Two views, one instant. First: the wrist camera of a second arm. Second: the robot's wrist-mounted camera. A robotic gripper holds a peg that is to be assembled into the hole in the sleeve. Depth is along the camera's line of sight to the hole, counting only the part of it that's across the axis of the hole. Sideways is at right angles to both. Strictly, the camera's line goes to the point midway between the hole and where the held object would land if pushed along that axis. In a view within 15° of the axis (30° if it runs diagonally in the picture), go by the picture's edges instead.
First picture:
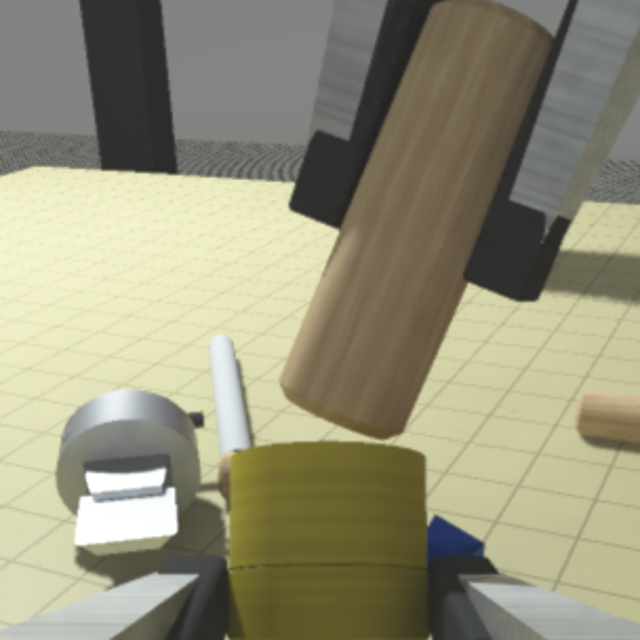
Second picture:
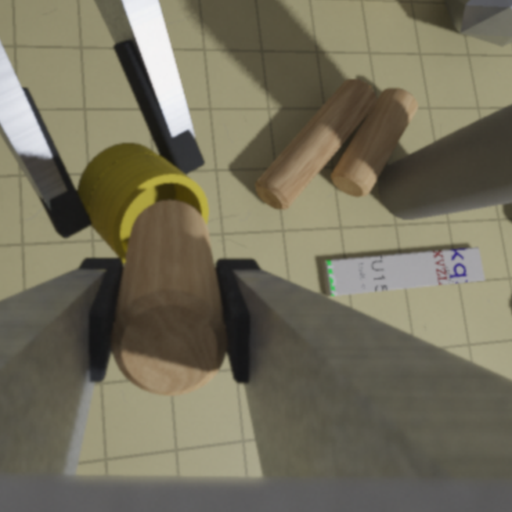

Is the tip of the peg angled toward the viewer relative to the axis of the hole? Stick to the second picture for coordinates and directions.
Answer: no
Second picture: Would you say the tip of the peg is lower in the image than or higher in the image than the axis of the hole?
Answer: lower
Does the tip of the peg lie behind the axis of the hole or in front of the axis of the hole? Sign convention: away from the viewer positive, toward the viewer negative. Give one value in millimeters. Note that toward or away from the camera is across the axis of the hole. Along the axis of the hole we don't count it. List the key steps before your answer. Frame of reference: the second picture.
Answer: The second picture: tip at (169, 235), hole at (162, 224)
The first picture: tip at (335, 417), hole at (328, 459)
Let g be the gap along the axis, d the offset away from the second picture's camera, and s the offset downward in the second picture
s ≈ 0.8 mm
In the second picture it looks 2.9 mm out along the axis: 0.62 g + 0.78 d = 2.9
In the first picture it looks 5.6 mm out along the axis: 0.98 g - 0.16 d - 0.07 s = 5.6
Solving: g = 5.6 mm, d = -0.8 mm
Answer: -0.8
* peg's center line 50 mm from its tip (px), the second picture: (169, 336)
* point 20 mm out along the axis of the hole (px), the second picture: (204, 263)
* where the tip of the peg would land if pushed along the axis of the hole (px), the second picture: (158, 225)
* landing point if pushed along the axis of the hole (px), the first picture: (335, 459)
